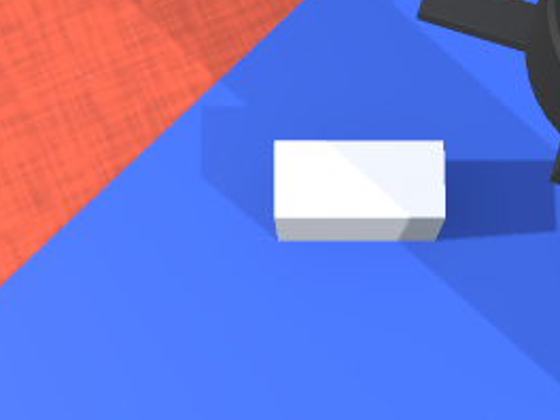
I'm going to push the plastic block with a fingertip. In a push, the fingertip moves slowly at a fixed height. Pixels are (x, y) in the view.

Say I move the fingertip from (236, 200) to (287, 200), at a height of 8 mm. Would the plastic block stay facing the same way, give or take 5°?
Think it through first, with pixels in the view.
In the view, it goes mostly right.
The center of mass is at (357, 193). Projected to the push's height, it's at (356, 201).
The push's line passes through the center of mass.
Pushing right, through the center of mass, slides it with almost no turn.
Answer: Yes.
